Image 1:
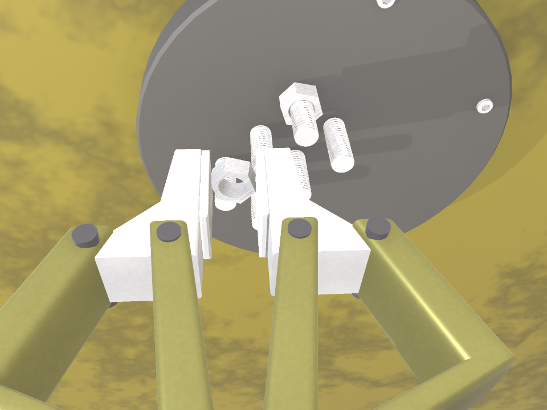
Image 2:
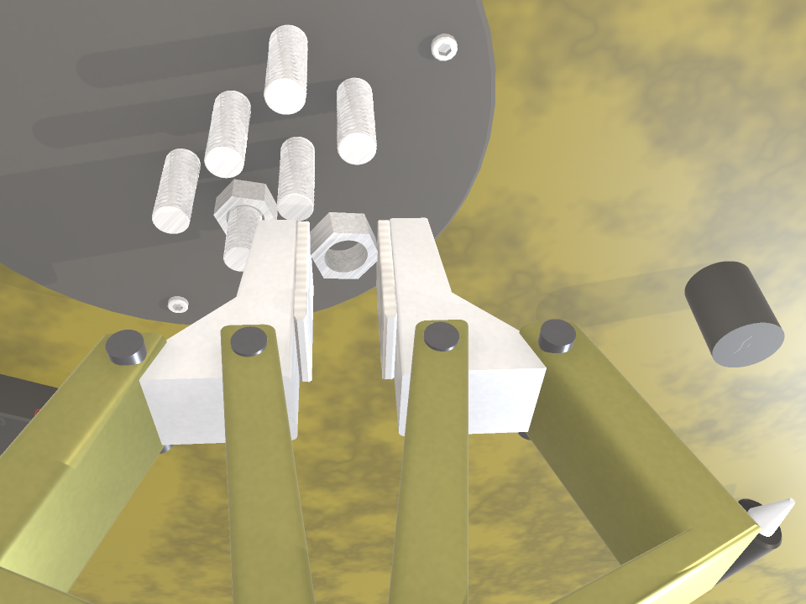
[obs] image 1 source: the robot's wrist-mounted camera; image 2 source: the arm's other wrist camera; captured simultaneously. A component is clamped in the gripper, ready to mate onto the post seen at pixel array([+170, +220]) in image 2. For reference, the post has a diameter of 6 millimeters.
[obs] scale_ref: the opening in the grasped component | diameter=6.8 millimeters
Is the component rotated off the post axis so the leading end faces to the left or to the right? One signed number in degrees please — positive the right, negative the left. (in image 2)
-7

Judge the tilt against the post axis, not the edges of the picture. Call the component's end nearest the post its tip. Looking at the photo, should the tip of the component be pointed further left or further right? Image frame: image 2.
It should be pointed further right.

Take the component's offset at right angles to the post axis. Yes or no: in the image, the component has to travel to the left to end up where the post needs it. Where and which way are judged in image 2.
Yes

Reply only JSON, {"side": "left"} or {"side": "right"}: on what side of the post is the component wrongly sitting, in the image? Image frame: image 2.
{"side": "right"}
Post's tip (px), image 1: (343,164)
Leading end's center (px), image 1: (235,172)
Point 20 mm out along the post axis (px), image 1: (357,225)
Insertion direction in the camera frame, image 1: [-0.07, -0.73, 0.68]
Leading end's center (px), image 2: (341,234)
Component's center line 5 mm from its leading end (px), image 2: (346,256)
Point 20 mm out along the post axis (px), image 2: (150,314)
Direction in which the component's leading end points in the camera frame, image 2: [-0.20, -0.72, 0.66]
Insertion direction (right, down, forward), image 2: [-0.07, -0.73, 0.68]
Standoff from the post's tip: 3.1 mm
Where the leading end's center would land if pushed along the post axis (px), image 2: (341,222)
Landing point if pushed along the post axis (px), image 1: (234,164)
